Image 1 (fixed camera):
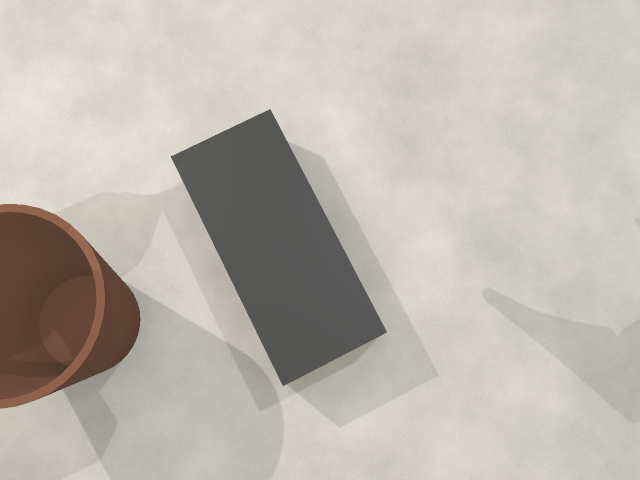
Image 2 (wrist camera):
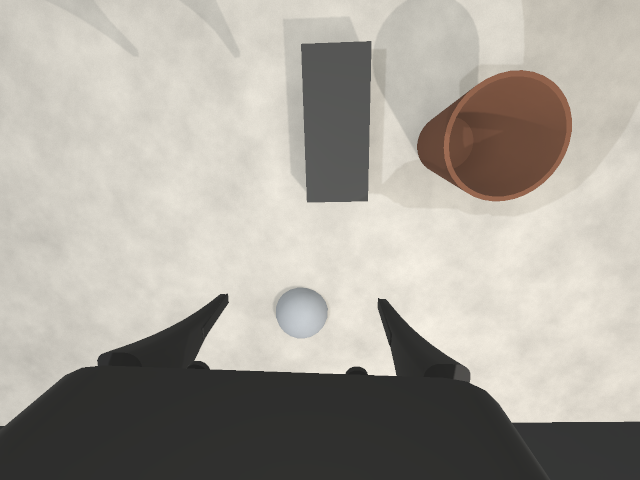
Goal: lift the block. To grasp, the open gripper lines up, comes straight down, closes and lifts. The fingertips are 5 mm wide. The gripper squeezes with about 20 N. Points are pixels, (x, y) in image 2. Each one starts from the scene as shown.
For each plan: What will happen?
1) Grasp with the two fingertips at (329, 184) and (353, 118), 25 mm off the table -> A finger hits the block on the way in.
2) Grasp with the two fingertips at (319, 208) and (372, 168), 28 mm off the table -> It slips out as the fingers close.
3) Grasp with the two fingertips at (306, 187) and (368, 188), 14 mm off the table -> It's held firmly, and lifts cleanly.
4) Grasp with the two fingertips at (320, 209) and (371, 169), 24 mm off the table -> It slips out as the fingers close.
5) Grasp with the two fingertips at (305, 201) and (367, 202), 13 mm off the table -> It slips out as the fingers close.
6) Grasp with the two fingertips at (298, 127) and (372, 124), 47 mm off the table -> The fingers miss it, and close on air.
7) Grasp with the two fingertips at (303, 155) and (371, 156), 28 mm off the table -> It's held firmly, and lifts cleanly.
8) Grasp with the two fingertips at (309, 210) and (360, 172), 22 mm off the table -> A finger hits the block on the way in.
